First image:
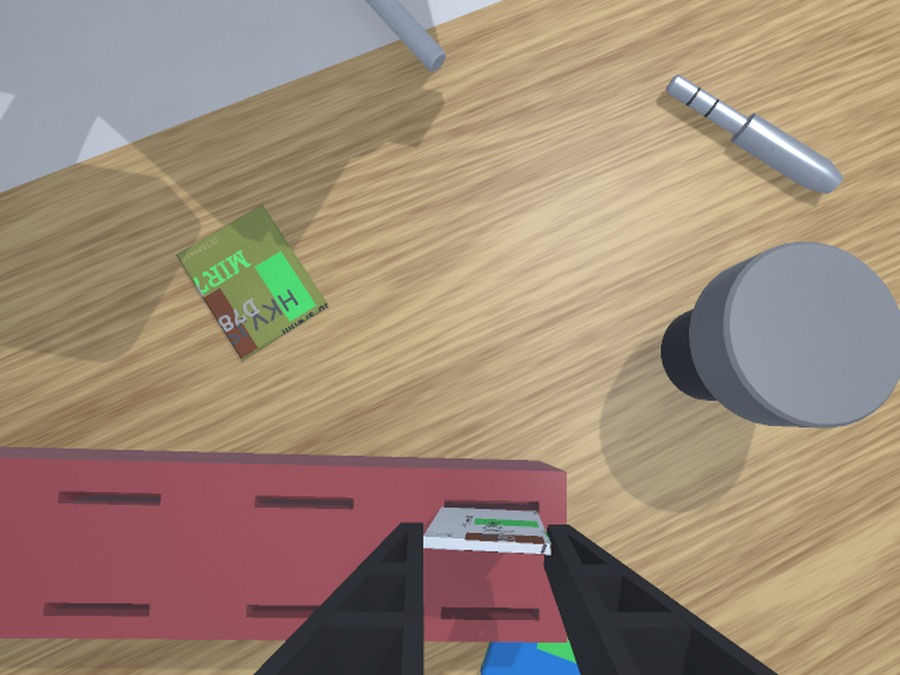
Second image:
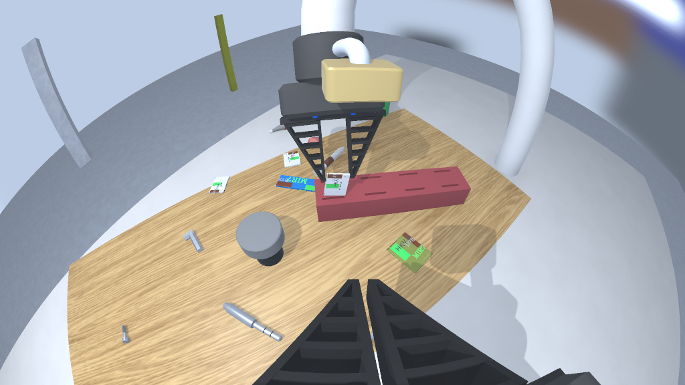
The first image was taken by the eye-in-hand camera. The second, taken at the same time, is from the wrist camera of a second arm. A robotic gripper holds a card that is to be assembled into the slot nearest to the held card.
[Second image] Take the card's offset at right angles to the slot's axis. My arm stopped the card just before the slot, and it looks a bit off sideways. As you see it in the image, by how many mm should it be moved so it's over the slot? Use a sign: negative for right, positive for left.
+1.3 mm
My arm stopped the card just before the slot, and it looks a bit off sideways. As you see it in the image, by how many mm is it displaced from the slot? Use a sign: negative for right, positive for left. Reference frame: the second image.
-1.3 mm
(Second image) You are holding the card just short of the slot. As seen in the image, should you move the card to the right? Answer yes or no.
No
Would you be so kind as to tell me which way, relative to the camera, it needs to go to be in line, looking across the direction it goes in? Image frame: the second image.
Toward the camera
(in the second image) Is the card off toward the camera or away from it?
away
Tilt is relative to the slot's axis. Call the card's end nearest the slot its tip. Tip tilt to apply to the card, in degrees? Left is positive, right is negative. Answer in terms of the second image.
-9°
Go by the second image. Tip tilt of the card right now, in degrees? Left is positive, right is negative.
+9°
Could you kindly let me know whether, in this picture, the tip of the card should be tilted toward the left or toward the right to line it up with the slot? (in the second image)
The tip should be tilted toward the right.
